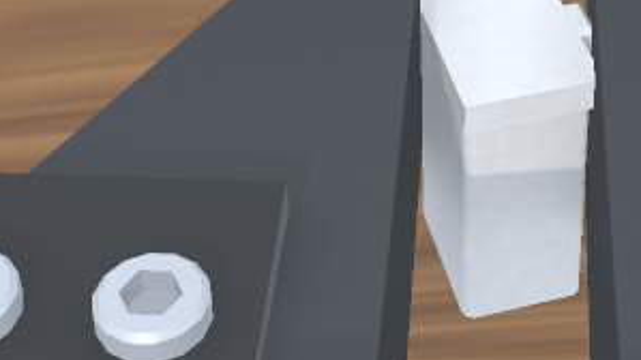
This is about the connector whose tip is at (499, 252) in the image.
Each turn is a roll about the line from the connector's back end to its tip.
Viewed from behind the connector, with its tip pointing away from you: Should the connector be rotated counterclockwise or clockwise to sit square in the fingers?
Clockwise

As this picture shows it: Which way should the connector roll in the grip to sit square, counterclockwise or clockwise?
Clockwise

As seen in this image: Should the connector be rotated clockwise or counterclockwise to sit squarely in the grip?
Clockwise

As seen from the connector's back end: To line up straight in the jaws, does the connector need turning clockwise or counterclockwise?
Clockwise
